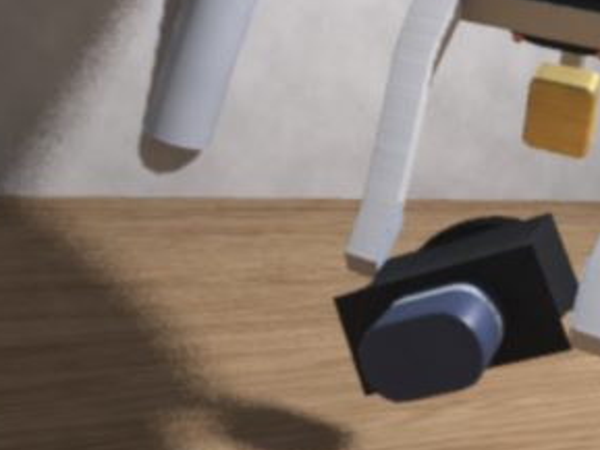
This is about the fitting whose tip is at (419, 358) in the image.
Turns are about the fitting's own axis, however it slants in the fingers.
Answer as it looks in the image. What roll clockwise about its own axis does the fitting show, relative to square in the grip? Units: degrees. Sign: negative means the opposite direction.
-31.8
